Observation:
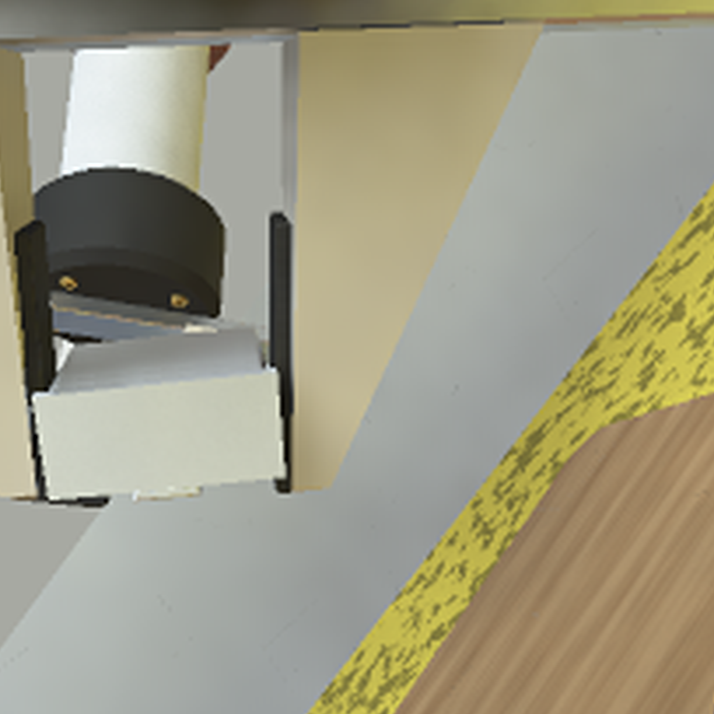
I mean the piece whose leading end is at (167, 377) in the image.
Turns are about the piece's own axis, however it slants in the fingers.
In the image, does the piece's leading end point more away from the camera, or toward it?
Away
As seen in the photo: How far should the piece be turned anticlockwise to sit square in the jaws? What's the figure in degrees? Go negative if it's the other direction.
-4
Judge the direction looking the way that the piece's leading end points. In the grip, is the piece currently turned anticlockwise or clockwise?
Anticlockwise
